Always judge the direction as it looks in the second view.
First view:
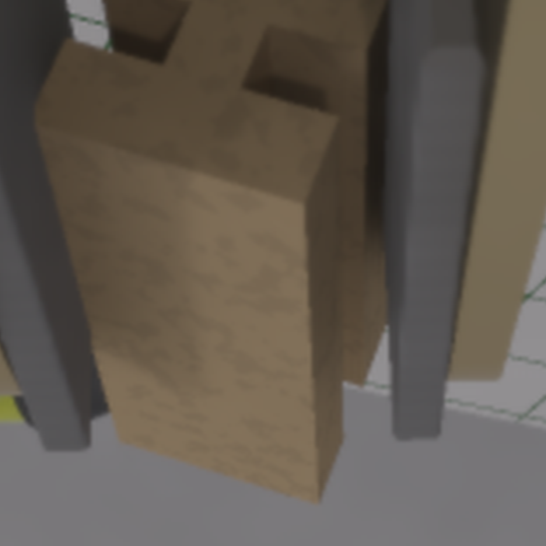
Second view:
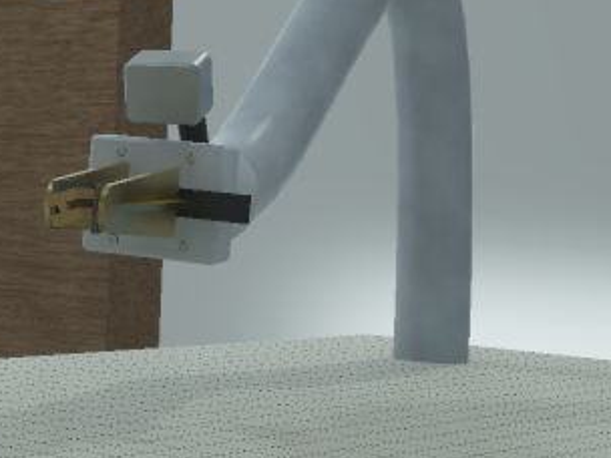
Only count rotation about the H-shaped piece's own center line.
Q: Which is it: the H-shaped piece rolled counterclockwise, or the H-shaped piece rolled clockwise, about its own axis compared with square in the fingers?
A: counterclockwise
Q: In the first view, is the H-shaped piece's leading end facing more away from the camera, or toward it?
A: away
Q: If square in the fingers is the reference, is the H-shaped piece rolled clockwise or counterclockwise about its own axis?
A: counterclockwise
